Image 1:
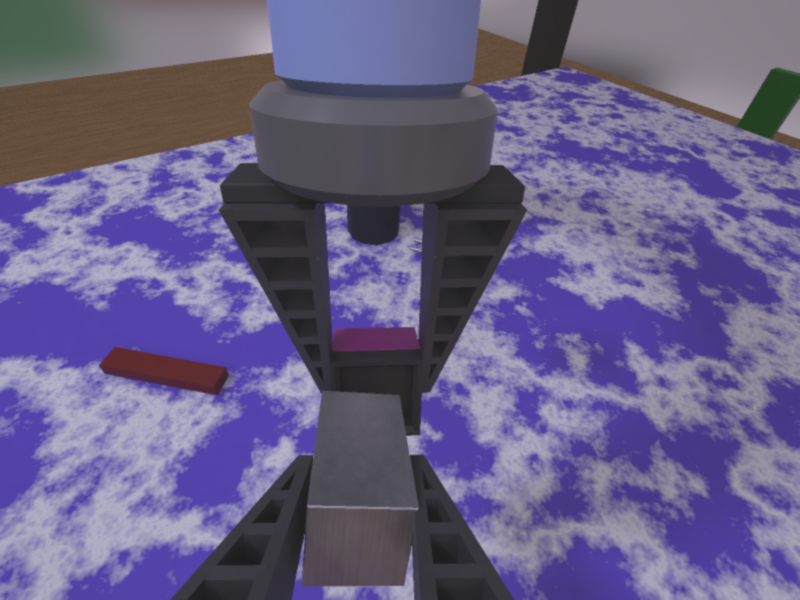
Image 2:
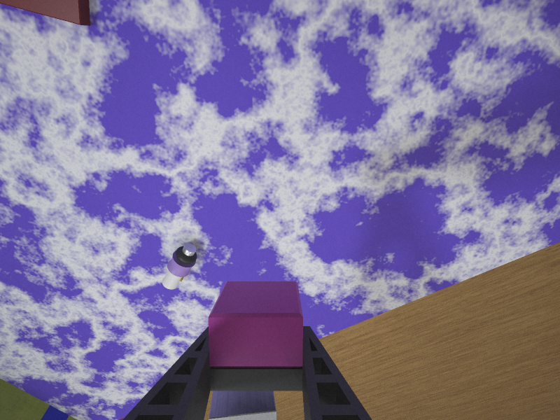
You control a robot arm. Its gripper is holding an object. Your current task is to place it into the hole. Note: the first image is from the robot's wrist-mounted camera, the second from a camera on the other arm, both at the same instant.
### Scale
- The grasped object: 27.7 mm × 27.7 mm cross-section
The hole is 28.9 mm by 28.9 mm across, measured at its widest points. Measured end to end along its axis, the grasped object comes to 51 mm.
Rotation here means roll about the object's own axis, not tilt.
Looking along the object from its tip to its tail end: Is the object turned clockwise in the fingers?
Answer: no
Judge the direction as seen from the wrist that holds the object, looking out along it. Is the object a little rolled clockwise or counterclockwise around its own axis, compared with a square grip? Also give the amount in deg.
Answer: clockwise, 7°
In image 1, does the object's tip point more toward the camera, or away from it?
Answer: away
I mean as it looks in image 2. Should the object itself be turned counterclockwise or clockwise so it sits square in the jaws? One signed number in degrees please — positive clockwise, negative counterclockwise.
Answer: 7
